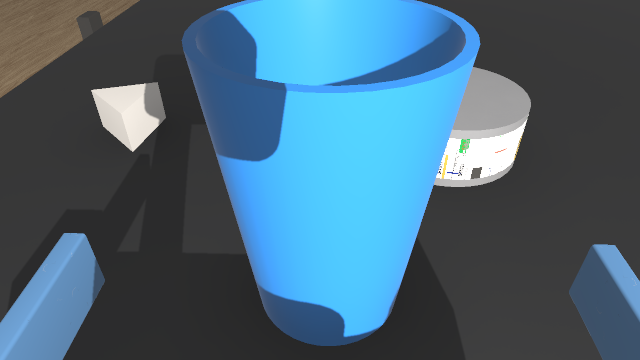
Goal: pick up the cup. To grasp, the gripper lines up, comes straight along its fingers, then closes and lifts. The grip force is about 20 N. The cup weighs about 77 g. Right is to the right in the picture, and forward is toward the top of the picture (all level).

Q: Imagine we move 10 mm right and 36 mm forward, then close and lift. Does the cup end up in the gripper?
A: No

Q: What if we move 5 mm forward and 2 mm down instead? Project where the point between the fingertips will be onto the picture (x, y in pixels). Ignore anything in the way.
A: [332, 251]

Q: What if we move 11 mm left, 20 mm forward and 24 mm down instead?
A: [291, 266]
